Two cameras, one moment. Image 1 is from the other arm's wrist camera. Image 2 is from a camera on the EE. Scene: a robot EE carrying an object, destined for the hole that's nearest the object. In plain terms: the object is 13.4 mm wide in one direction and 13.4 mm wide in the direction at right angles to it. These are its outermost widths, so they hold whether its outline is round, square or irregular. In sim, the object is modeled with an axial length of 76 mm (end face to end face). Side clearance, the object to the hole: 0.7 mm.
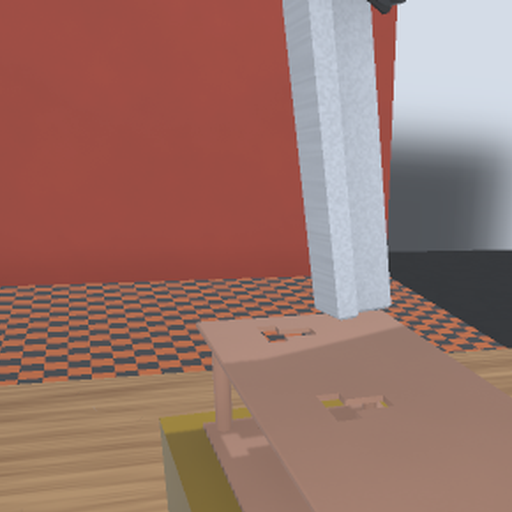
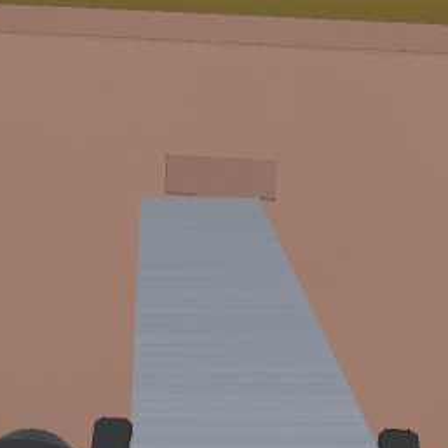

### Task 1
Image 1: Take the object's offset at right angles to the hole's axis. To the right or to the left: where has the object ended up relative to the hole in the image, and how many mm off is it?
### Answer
To the left, 0.9 mm
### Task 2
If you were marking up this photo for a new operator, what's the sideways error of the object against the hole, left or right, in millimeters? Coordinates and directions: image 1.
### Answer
Left, 0.9 mm
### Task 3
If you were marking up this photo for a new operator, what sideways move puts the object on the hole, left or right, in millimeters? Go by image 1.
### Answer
Right, 0.9 mm
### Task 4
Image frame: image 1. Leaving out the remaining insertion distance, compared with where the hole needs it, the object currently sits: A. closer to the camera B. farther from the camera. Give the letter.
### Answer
A
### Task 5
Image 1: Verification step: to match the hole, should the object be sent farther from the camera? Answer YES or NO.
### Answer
YES
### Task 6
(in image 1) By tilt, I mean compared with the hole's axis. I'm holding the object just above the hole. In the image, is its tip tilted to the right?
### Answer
Yes
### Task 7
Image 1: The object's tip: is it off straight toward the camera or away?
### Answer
Toward, by 3.9°.
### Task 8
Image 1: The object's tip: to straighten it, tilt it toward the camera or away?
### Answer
Away, by 3.9°.
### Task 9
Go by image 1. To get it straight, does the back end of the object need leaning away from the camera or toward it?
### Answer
Toward the camera
